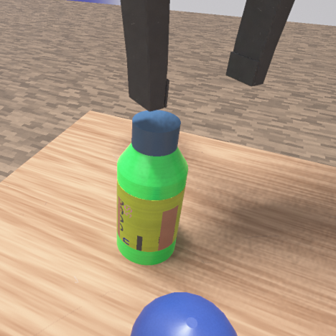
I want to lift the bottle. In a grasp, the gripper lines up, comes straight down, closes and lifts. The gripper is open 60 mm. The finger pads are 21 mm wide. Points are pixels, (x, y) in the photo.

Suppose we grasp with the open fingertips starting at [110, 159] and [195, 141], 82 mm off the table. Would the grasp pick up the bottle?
Yes
